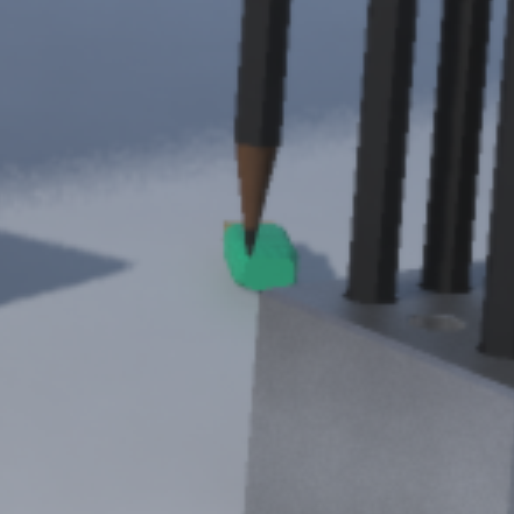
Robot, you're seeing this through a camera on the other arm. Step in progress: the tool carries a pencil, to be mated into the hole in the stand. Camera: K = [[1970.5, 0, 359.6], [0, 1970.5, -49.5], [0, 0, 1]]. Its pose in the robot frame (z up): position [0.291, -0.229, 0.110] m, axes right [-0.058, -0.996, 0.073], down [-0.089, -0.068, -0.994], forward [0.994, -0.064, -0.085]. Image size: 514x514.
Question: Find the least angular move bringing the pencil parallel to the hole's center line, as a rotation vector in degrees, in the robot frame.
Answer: [0, 0, 0]
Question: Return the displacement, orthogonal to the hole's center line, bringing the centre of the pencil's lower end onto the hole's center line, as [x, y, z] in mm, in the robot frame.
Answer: [-17.1, -26.0, 0.0]
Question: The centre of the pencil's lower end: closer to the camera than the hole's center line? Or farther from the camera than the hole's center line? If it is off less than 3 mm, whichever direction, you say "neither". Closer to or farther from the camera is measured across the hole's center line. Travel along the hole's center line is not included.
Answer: farther
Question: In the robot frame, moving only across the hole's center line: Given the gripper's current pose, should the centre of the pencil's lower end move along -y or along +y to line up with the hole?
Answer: -y
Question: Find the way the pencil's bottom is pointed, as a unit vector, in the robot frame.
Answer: [0.00, 0.00, -1.00]
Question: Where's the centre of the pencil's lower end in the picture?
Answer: (249, 255)
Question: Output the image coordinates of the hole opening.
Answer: (436, 322)
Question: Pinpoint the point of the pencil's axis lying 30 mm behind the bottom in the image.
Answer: (263, 51)
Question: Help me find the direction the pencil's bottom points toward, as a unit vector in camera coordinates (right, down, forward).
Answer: [-0.07, 0.99, 0.08]
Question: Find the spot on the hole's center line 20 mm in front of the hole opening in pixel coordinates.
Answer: (447, 179)
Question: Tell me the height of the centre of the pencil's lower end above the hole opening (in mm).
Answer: 4 mm
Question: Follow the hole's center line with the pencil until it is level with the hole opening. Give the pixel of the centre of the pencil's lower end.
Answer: (247, 280)
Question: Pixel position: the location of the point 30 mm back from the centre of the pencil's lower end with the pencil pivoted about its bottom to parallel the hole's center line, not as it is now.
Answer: (263, 51)
